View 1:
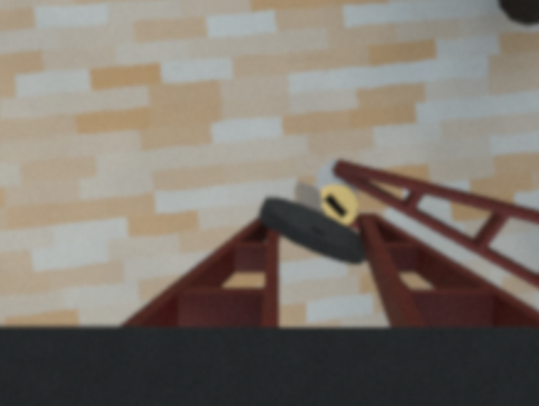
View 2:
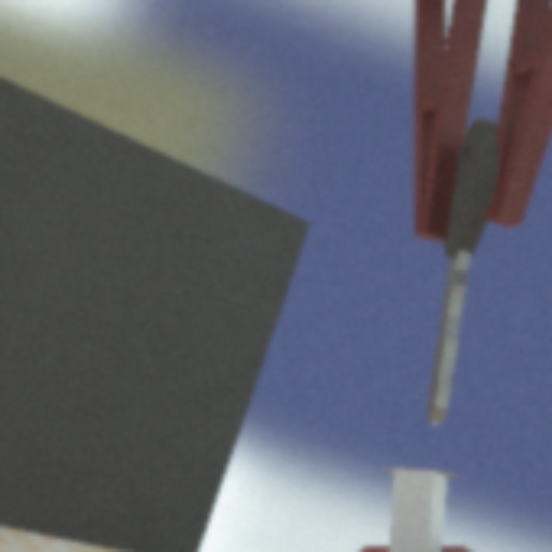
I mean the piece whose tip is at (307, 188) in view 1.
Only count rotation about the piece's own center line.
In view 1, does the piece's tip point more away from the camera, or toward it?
Away
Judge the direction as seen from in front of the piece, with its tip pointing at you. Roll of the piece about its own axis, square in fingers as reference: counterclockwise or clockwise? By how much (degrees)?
Counterclockwise, 23 deg
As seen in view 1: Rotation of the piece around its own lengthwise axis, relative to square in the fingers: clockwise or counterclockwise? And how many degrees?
Clockwise, 23 deg
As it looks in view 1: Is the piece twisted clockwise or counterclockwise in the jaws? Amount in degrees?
Clockwise, 23 deg
